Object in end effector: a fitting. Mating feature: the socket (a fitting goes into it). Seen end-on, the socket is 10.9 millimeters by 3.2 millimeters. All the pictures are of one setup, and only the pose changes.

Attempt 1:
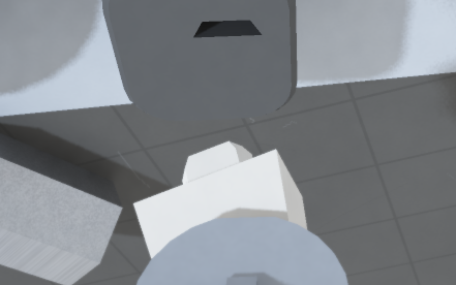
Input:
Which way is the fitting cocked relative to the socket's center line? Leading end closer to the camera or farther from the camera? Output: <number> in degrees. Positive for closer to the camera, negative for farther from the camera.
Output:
3.3
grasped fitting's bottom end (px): (211, 152)

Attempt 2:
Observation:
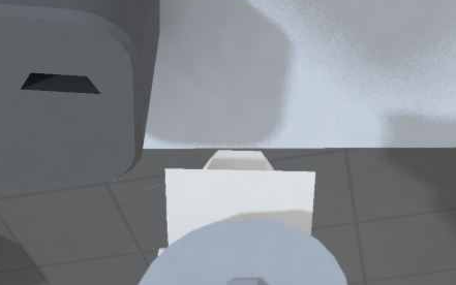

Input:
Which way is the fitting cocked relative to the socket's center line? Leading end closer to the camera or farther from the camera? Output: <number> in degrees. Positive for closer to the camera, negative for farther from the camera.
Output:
3.4
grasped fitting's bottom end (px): (239, 155)

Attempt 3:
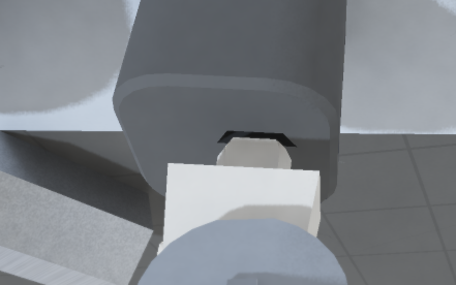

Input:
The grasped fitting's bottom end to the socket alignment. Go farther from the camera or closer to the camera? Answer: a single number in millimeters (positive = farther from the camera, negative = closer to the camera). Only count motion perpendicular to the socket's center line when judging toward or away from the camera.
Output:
0

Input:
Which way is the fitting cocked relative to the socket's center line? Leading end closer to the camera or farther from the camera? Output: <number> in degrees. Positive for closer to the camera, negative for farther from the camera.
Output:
-0.3
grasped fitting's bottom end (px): (255, 142)

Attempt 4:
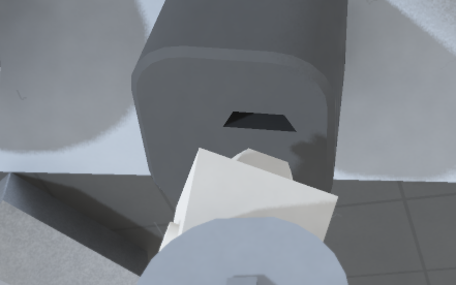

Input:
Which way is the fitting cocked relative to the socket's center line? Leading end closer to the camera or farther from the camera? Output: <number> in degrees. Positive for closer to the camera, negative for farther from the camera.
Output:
0.8
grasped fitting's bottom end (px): (265, 159)

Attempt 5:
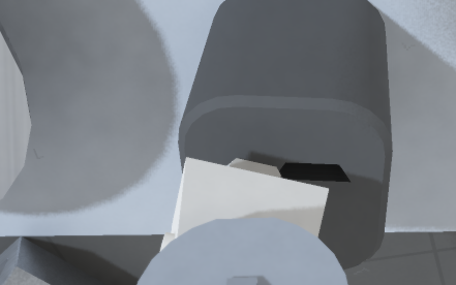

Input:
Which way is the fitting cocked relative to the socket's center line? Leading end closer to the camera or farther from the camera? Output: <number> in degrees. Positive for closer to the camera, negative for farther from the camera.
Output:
0.3
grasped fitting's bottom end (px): (254, 167)

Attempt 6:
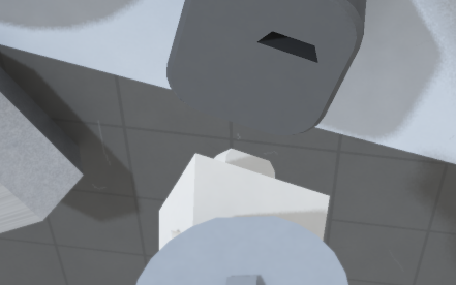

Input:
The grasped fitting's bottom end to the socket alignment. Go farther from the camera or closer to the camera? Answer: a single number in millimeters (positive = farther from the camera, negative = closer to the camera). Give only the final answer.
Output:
1

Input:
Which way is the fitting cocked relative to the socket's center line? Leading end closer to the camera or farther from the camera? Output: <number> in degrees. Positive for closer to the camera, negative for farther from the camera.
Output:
1.7
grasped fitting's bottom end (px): (247, 159)

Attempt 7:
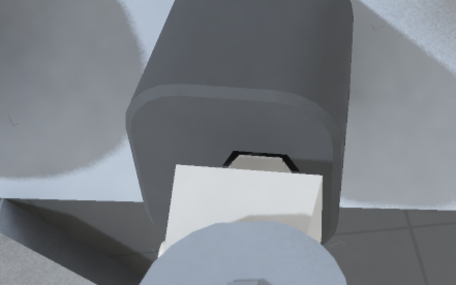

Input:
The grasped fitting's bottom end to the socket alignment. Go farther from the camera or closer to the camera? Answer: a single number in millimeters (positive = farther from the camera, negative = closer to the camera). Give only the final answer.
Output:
0

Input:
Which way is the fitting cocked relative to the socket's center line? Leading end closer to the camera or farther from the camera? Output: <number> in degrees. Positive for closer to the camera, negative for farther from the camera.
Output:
0.0
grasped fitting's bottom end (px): (260, 161)

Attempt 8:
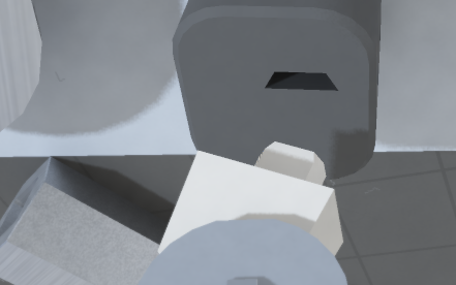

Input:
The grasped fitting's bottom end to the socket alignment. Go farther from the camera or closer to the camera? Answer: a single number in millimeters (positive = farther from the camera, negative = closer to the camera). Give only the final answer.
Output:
-2

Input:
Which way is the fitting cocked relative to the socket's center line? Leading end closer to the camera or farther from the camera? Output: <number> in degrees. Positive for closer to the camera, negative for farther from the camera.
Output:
13.1
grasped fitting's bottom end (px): (295, 151)
